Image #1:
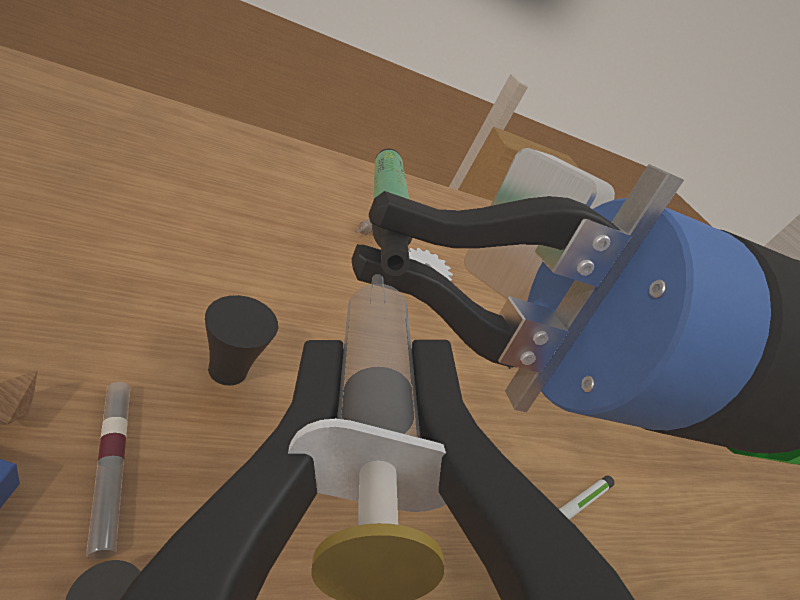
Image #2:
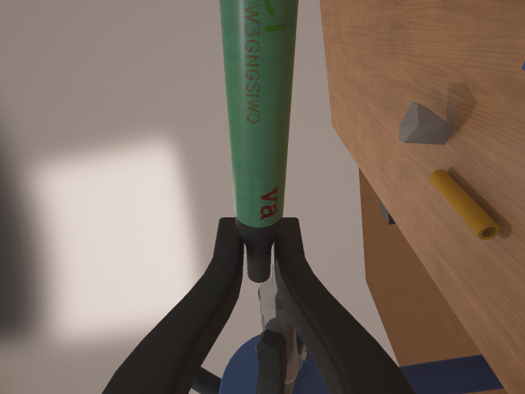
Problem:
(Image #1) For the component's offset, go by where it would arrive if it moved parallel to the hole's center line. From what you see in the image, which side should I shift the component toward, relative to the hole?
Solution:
The right
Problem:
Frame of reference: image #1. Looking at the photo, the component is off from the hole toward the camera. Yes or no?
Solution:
No
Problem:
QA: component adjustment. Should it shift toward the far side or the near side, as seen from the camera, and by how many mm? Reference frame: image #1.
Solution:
Near side, 4.2 mm
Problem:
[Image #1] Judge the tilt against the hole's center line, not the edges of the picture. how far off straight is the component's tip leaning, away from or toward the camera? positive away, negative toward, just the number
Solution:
-4°
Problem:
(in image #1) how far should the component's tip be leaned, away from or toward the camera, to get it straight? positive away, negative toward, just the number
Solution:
+4°
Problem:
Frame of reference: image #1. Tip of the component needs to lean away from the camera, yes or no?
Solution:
Yes
